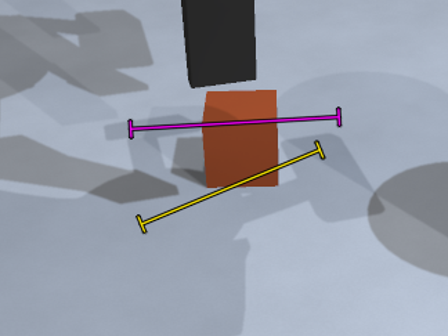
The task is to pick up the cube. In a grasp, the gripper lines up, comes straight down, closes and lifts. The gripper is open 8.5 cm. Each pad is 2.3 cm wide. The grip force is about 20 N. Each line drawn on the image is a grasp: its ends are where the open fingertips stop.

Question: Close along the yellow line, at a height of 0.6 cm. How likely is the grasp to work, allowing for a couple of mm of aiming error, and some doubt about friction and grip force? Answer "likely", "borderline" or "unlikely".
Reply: unlikely
